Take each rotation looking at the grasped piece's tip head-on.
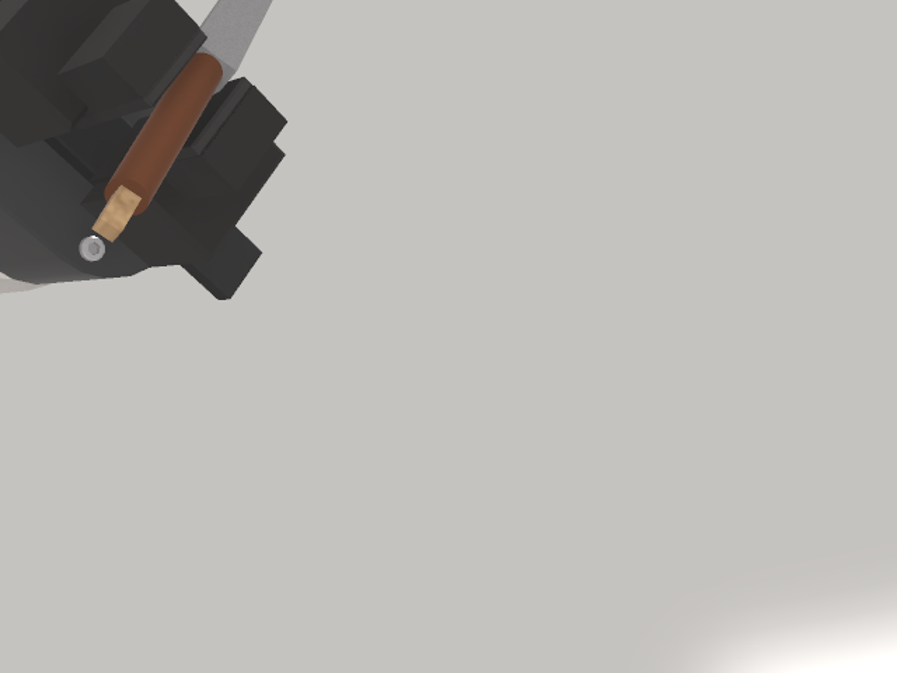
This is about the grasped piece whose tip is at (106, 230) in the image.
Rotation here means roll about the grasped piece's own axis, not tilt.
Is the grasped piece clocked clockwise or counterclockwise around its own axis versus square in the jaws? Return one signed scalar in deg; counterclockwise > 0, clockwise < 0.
+15

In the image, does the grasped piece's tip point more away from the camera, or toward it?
Toward

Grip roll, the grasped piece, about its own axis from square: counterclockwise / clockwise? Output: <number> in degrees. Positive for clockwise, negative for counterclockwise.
-15
